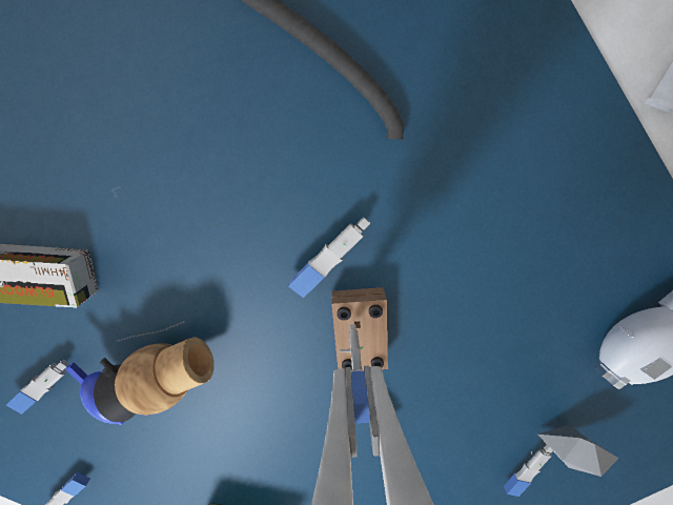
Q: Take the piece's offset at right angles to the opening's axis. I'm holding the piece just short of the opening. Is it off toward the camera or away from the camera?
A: It's off toward the camera.
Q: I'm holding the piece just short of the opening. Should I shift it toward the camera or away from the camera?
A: I should shift it away from the camera.
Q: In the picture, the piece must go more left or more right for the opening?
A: More right
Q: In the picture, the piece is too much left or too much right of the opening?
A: Too much left
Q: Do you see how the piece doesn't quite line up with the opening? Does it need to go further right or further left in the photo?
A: It needs to go further right.
